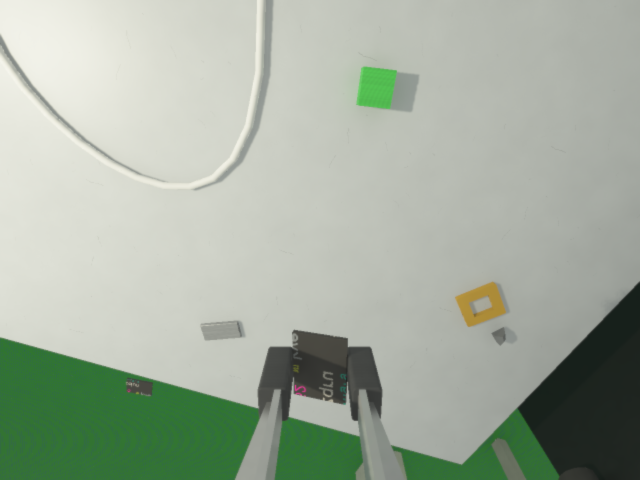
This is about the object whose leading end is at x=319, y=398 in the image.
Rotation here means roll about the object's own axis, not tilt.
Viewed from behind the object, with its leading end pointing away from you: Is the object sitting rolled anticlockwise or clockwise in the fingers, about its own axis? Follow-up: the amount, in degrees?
clockwise, 16°
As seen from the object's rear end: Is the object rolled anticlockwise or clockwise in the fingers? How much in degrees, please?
clockwise, 16°
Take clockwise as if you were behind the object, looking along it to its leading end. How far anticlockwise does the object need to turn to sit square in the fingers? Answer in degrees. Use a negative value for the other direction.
16
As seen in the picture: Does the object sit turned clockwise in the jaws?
yes
